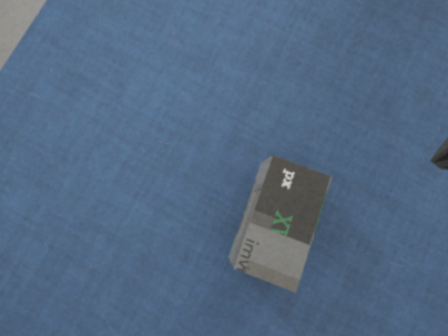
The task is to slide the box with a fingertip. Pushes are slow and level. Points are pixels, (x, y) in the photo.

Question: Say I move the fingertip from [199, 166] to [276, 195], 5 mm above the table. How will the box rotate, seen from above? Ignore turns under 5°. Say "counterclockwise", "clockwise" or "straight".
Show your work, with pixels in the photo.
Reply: In the photo, it goes mostly right.
The center of mass is at [276, 219]. Projected to the push's height, it's at [271, 218].
The push's line passes above the center of mass.
Pushing right, above the center of mass, turns it clockwise.
Answer: clockwise
